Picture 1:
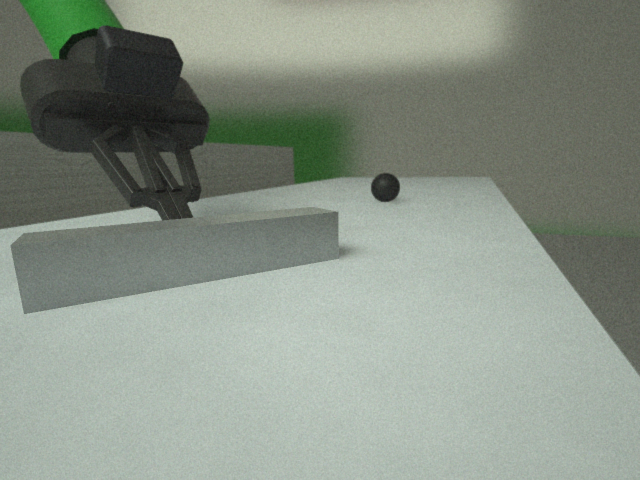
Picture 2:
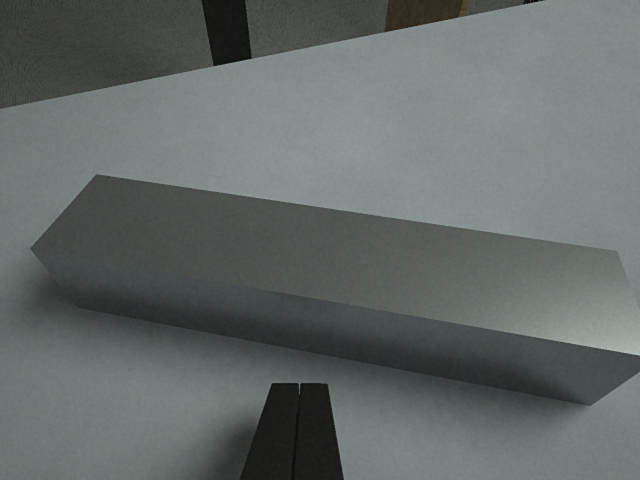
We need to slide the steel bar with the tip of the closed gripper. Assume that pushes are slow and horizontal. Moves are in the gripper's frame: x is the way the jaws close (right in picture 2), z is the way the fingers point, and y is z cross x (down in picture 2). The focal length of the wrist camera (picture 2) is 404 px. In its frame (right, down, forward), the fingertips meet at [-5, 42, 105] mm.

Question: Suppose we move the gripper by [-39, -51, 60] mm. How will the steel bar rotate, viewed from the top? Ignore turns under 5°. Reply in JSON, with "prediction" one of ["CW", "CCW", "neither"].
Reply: {"prediction": "CW"}
